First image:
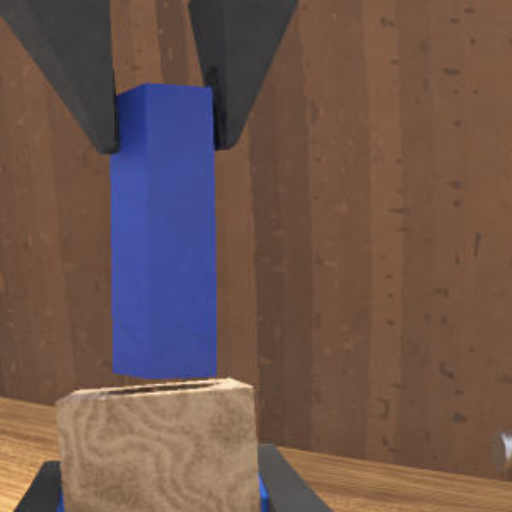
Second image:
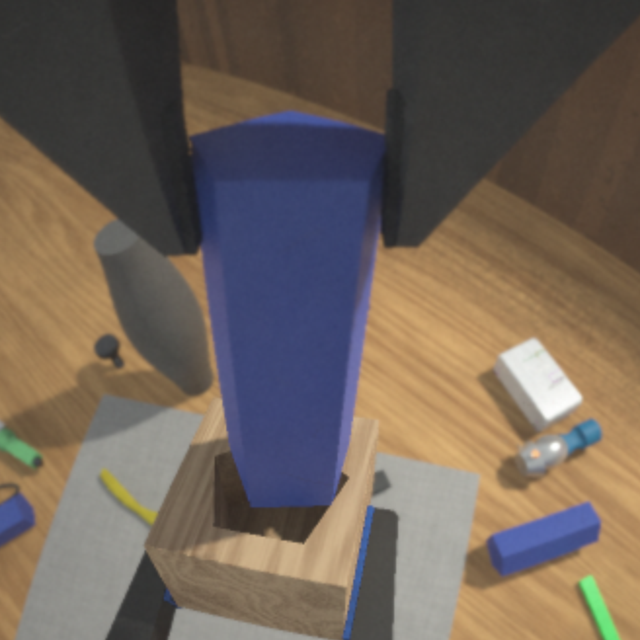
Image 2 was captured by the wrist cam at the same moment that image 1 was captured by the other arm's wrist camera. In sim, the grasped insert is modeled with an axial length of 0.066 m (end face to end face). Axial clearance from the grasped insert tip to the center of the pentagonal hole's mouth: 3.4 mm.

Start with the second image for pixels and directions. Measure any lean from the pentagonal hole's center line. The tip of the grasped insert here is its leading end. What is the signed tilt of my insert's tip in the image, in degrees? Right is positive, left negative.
-2.3°
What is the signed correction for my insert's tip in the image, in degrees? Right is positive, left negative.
2.3°
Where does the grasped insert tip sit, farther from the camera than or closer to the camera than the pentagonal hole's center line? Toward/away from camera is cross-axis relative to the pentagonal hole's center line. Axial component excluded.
farther
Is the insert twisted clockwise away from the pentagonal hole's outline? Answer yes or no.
No
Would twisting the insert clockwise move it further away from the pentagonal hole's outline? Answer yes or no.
No
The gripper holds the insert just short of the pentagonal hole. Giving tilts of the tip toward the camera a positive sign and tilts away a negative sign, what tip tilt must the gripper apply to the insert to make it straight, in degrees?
+5.8°
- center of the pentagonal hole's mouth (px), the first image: (160, 388)
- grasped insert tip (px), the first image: (169, 372)
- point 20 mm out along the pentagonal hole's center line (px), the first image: (153, 302)
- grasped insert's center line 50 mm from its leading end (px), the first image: (166, 162)
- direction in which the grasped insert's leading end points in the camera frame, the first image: [0.01, 1.00, 0.07]
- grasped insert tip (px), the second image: (290, 460)
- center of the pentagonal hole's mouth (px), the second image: (274, 484)
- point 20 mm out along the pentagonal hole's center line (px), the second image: (265, 416)
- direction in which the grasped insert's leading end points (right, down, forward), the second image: [-0.06, 0.58, 0.81]
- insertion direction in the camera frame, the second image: [0.00, 0.66, 0.76]
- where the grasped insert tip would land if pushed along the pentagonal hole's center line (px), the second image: (290, 470)
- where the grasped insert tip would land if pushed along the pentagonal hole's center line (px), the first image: (170, 386)
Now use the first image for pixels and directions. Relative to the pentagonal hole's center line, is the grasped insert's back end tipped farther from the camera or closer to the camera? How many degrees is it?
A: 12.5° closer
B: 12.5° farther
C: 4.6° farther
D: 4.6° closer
D
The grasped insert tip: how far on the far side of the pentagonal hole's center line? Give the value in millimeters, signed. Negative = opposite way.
4
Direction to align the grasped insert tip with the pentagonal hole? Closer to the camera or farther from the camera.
closer
